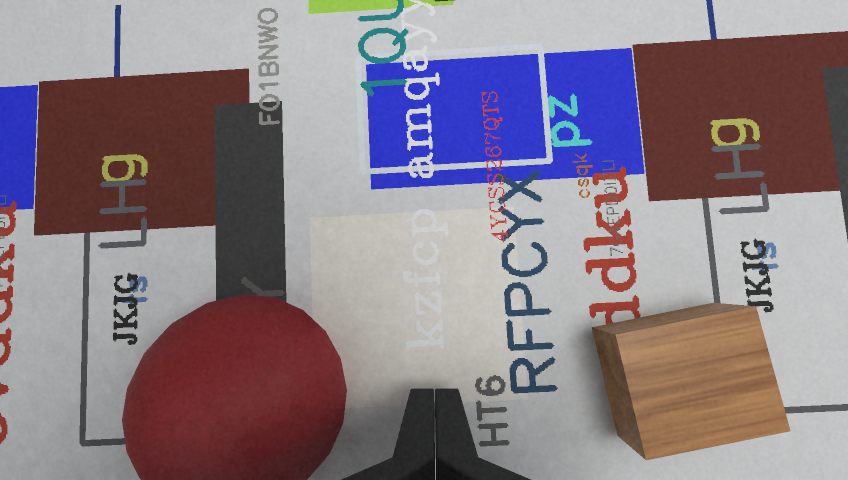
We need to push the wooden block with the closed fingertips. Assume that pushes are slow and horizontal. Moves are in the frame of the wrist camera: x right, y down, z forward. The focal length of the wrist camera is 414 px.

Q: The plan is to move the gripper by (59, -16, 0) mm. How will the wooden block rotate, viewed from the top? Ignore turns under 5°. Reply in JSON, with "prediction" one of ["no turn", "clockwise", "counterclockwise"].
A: {"prediction": "clockwise"}
